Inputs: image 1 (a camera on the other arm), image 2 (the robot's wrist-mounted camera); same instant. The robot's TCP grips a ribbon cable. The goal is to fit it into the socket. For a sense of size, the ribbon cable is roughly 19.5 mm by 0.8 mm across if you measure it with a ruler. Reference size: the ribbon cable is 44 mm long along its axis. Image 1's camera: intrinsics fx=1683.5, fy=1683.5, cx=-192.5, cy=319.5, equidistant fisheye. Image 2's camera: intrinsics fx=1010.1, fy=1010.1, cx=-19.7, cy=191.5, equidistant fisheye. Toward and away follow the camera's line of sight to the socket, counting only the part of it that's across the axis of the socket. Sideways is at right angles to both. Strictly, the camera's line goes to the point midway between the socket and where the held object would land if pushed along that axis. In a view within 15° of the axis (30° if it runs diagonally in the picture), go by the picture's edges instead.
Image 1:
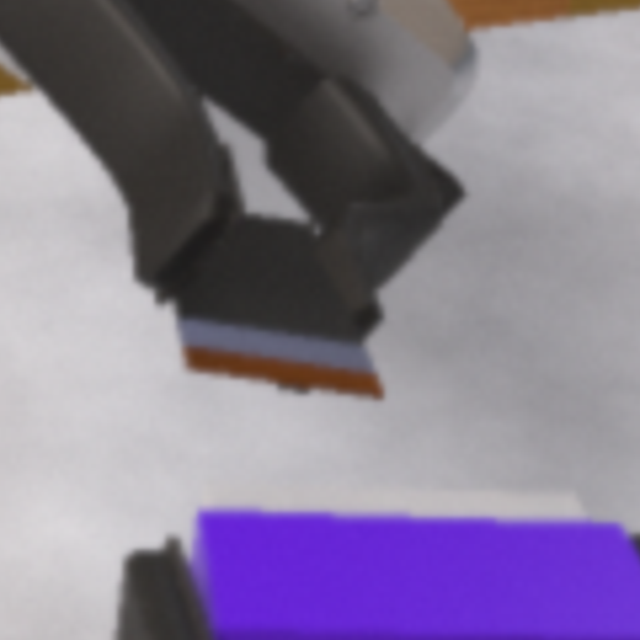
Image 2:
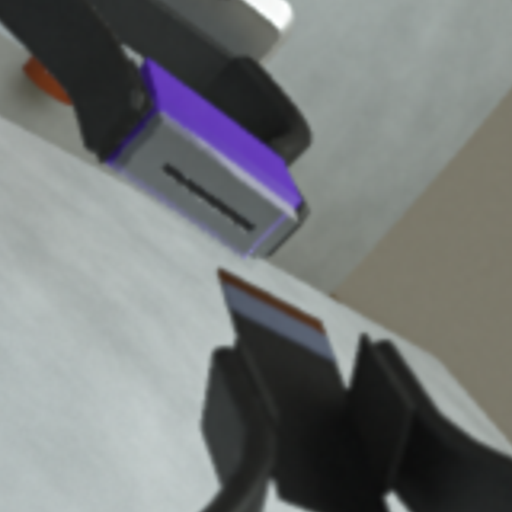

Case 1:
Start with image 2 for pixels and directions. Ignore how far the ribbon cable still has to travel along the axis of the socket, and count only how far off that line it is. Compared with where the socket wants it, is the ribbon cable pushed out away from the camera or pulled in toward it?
Pushed out

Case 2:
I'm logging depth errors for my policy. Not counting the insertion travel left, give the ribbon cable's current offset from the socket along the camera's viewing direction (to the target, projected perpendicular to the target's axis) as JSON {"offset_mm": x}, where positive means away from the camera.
{"offset_mm": 2.9}

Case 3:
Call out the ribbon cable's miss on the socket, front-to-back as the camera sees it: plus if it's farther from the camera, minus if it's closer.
+2.9 mm

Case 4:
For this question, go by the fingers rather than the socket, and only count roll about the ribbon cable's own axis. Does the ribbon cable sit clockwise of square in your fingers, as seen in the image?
Yes

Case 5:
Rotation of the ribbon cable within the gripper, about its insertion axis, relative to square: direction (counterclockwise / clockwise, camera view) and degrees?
clockwise, 28°

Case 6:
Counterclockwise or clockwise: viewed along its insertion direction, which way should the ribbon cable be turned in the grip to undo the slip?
It should be turned counterclockwise in the grip.

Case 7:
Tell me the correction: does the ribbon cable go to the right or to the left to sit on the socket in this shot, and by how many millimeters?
To the left, 4.4 millimeters

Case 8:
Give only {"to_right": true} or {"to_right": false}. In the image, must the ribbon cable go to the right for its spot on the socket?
{"to_right": false}

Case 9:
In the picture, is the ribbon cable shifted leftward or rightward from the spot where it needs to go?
It's shifted rightward.

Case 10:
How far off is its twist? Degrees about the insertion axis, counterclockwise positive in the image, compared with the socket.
+6
